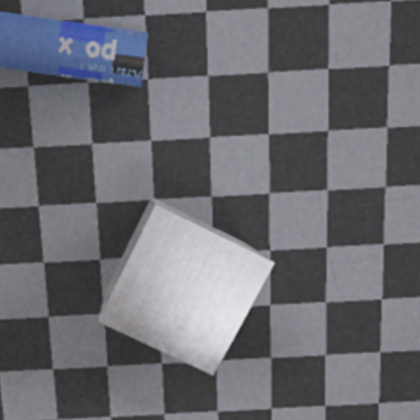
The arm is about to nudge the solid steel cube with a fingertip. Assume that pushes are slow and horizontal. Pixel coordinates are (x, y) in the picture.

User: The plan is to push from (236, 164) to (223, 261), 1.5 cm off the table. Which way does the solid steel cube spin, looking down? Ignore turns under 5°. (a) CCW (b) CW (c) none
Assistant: b
